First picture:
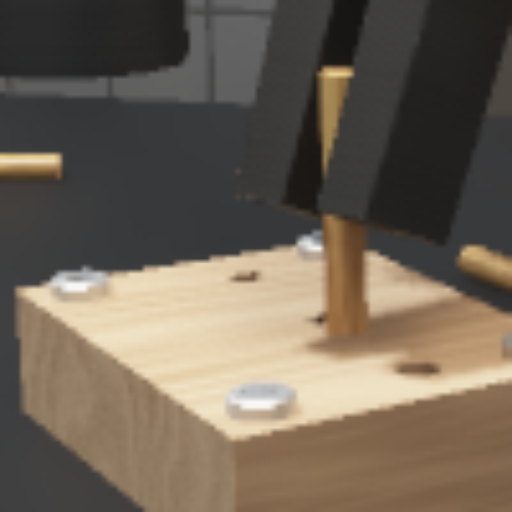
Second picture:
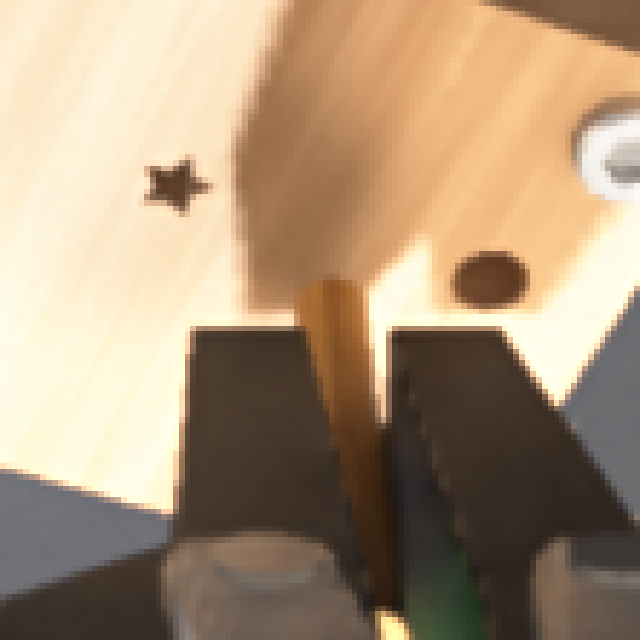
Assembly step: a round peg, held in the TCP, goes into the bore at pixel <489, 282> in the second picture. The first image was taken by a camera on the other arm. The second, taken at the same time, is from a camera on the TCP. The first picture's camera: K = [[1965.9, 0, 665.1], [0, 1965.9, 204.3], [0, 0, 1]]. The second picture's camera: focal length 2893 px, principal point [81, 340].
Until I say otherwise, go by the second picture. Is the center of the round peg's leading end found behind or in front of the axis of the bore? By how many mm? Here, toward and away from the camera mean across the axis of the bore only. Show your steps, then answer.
The second picture: tip at [331, 306], bore at [489, 282]
The first picture: tip at [346, 329], bore at [417, 368]
Let g be the gap along the axis, d the offset away from the second picture's camera, and s the offset to the right in the second picture
s ≈ -9.4 mm
In the second picture it looks -0.2 mm out along the axis: 0.64 g + 0.77 d + 0.03 s = -0.2
In the first picture it looks 4.2 mm out along the axis: 0.95 g - 0.28 d - 0.16 s = 4.2
Solving: g = 2.3 mm, d = -1.8 mm
So: 1.8 mm in front
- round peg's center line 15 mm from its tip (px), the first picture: [343, 191]
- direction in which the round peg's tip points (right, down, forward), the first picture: [-0.02, 0.97, 0.24]
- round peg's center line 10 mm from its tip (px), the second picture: [342, 418]
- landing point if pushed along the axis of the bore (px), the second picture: [328, 281]
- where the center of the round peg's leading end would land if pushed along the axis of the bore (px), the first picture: [347, 351]
